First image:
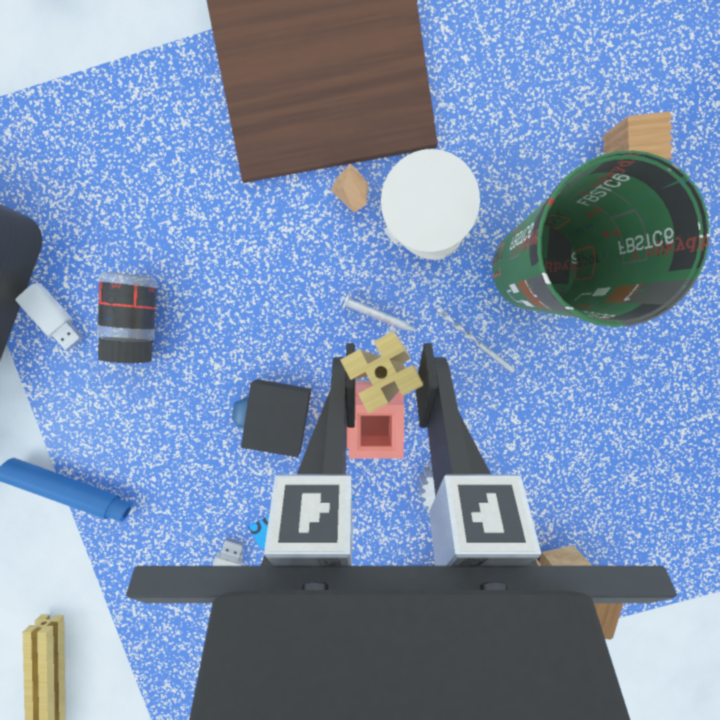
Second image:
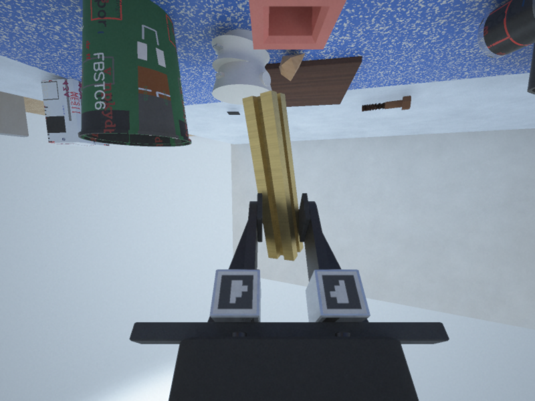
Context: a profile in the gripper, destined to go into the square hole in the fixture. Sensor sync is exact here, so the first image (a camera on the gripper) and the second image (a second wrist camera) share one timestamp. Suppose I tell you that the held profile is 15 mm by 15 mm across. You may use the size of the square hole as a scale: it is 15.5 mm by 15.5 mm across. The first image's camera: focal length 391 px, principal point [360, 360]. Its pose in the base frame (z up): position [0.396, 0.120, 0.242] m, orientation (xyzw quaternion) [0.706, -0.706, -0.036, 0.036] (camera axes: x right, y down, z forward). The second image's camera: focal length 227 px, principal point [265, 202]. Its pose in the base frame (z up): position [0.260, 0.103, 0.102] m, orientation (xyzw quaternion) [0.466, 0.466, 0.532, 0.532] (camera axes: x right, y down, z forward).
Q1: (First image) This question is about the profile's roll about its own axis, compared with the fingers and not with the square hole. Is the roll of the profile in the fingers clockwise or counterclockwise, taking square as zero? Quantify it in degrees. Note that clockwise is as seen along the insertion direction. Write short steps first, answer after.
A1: Across its tip, its midline runs from [390, 355] to [406, 385]
Square in the fingers, that would run from [398, 353] to [398, 387]
So it's rolled about 28° counterclockwise
Final answer: 28° counterclockwise
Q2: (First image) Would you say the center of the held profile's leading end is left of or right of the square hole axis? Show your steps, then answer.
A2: Tip at [398, 370], square hole at [376, 432]
Gap along the axis ≈ 11.2 mm
Pushed straight in, it lands at [396, 367]
Its miss has a component of 19.5 px right
Scale that way ≈ 2.07 px/mm
Offset = 19.5 / 2.07 = 9.4 mm
Final answer: right
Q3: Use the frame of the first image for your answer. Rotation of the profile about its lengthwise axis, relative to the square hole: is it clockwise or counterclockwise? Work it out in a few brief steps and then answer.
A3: Across its tip, its midline runs from [390, 355] to [406, 385]
Matched to the square hole, that would run from [398, 353] to [398, 387]
So it's rolled about 29° counterclockwise
Final answer: counterclockwise
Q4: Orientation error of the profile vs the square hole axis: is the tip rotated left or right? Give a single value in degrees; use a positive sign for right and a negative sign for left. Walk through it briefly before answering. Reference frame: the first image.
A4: Tip at [398, 370]
50 mm back along its center line: [390, 371]
If it were straight, that would be at [414, 390]
The difference has a component of 23.3 px left
At about 3.08 px/mm, that's 23.3 / 3.08 = 7.6 mm
Its back end leans asin(7.6 / 50) = 9° that way, so its tip points right
Final answer: 9
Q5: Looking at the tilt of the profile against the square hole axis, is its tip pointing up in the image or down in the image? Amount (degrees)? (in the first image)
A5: 7° down
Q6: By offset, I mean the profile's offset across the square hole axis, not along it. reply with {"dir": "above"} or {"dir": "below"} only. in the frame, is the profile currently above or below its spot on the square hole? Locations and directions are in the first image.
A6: {"dir": "above"}
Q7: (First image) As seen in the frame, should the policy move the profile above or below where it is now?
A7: Below
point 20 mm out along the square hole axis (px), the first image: [378, 445]
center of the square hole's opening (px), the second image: [292, 27]
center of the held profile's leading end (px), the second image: [264, 96]
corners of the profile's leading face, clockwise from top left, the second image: [242, 98], [271, 90], [284, 94], [258, 101]
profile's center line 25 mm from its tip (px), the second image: [271, 150]
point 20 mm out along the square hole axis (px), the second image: [291, 92]
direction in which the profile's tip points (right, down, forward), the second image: [-0.15, -0.96, -0.25]
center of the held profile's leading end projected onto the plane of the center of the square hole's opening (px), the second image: [264, 70]
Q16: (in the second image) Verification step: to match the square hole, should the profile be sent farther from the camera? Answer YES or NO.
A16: NO
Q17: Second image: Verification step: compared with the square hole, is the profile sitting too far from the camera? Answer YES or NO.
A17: YES
